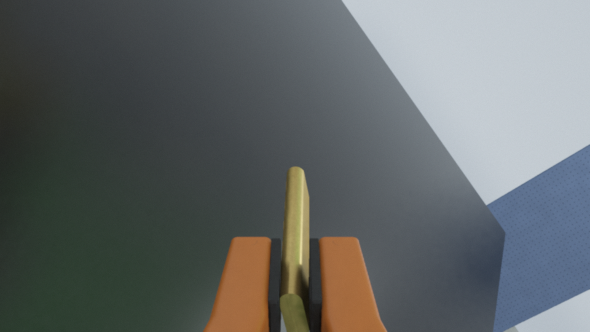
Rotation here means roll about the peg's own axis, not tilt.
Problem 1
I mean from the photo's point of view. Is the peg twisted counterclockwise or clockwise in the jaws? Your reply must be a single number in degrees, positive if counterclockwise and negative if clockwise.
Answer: 10

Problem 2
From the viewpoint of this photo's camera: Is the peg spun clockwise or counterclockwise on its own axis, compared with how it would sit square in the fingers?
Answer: Counterclockwise

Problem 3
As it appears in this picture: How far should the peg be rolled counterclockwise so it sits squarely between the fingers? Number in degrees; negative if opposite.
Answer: -10

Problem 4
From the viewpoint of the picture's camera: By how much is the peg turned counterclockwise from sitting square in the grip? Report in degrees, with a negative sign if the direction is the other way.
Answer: 10
